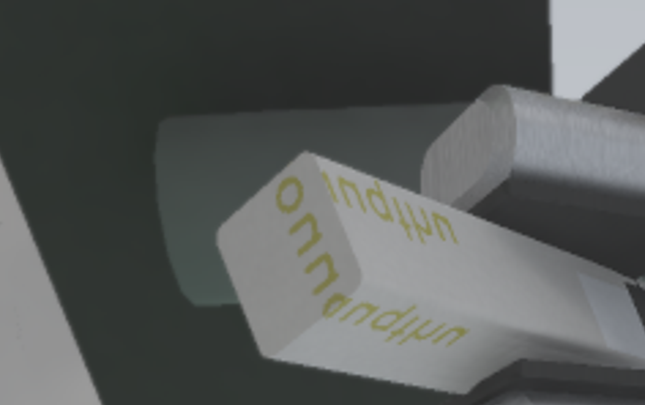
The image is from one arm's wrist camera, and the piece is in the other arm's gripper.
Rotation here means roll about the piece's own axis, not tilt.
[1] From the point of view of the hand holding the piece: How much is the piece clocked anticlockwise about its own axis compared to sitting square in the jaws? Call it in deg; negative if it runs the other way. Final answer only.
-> -19

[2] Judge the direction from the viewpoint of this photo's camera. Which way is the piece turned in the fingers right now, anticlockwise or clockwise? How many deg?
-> Anticlockwise, 19°
